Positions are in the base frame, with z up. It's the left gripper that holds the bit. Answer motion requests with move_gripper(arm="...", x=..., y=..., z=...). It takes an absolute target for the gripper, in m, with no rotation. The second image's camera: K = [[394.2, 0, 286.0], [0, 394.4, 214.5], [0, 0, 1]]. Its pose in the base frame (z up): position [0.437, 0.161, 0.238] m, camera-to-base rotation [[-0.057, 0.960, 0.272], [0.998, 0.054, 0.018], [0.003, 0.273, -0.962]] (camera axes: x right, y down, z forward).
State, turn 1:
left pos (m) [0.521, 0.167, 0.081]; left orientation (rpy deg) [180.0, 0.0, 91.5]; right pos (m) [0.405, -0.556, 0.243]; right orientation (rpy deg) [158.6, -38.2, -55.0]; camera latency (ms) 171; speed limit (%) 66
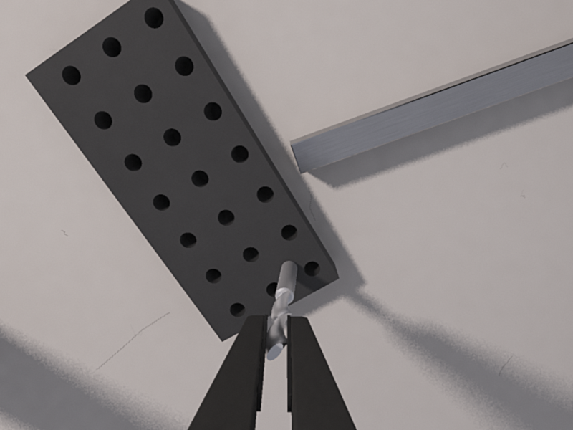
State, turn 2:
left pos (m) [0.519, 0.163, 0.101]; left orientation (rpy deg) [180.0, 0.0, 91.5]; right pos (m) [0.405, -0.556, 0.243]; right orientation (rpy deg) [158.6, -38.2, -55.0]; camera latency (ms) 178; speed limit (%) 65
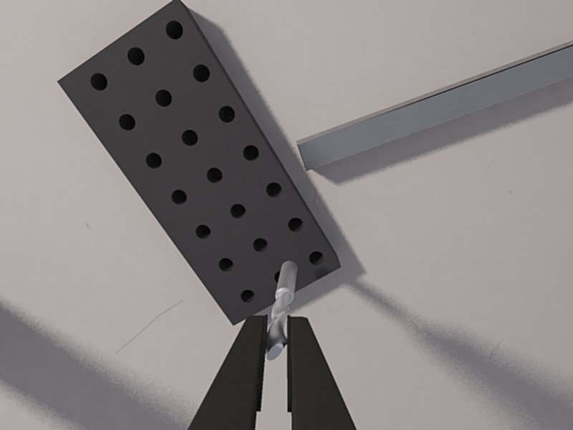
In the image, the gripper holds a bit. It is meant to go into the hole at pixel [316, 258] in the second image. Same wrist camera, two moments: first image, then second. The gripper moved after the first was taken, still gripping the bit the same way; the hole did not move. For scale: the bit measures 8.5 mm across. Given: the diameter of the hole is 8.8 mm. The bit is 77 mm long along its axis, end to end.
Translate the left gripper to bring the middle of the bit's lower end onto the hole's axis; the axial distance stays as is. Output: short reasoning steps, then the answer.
Now at [0.519, 0.163, 0.101]
Move by [0.002, 0.016, 0.000]
x: 0.519 + 0.002 = 0.521
y: 0.163 + 0.016 = 0.179
z: 0.101 + 0.000 = 0.101
Answer: move_gripper(arm="left", x=0.521, y=0.179, z=0.101)
